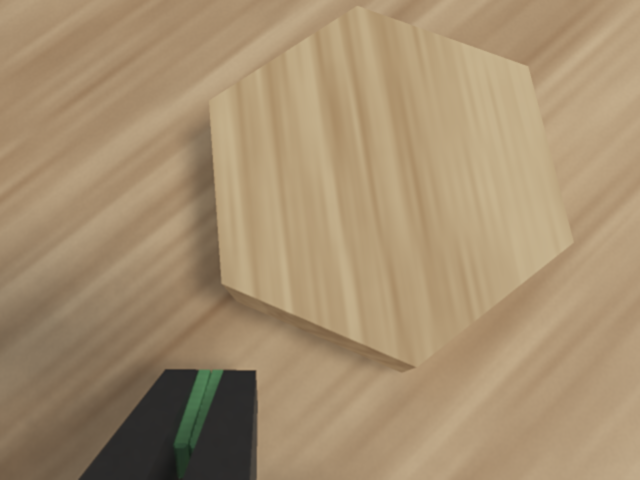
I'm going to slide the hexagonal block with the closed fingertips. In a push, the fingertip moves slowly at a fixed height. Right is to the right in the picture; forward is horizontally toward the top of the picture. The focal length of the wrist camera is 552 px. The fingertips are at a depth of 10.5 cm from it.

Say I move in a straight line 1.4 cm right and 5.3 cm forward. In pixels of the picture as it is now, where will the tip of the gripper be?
(290, 133)

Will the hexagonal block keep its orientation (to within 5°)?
No.
